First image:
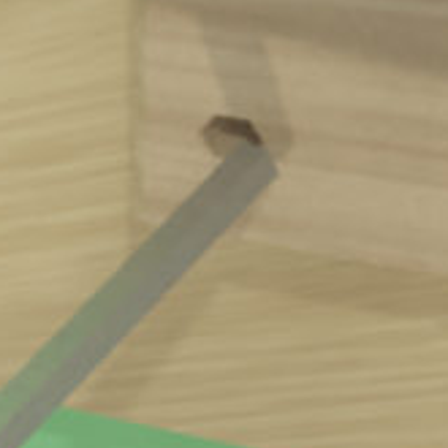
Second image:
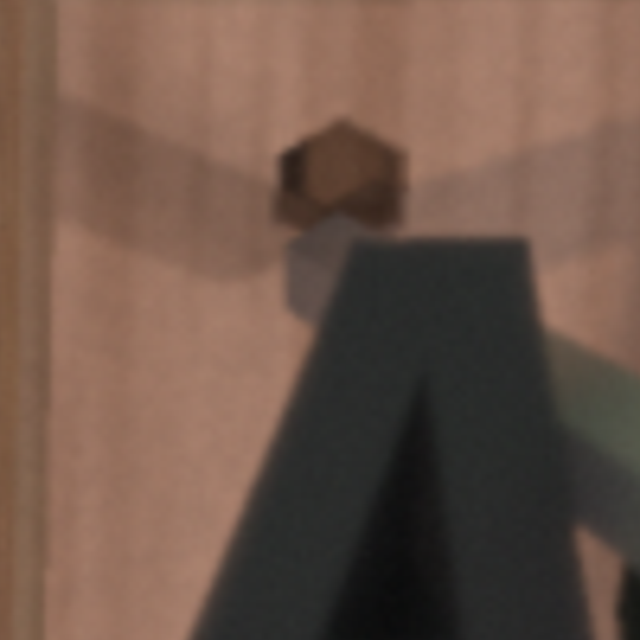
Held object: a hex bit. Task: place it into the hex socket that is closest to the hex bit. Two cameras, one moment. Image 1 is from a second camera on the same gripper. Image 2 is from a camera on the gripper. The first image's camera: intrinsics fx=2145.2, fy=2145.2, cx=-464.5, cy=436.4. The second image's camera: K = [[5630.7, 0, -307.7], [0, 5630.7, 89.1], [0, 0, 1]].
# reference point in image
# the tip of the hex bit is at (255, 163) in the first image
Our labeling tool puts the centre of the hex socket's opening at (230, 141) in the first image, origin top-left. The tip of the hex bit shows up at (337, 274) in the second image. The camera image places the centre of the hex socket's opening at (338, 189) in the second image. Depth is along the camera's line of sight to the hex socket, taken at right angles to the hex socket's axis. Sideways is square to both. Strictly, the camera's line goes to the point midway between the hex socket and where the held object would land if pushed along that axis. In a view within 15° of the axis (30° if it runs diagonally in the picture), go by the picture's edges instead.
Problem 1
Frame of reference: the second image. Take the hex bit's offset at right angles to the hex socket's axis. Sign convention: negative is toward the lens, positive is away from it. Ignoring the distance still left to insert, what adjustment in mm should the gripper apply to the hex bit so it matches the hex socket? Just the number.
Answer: -2
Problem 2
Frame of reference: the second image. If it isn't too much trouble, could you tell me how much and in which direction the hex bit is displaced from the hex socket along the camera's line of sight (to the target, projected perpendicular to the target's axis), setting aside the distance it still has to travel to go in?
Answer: 2 mm away from the camera
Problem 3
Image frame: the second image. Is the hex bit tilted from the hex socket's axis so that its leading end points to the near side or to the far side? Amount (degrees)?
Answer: 14 degrees to the far side
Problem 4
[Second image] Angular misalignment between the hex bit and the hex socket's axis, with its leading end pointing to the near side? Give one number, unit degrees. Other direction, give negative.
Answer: -14
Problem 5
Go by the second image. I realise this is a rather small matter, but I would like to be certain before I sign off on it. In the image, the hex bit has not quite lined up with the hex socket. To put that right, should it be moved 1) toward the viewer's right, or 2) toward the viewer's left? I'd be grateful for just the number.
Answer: 1
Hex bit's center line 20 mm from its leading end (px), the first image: (118, 305)
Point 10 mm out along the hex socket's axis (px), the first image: (194, 217)
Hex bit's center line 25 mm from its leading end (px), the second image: (433, 335)
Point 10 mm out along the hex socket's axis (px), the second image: (372, 280)
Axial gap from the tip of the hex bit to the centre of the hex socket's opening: 2 mm
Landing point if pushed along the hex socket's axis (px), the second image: (331, 256)
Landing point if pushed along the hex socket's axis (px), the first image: (262, 147)
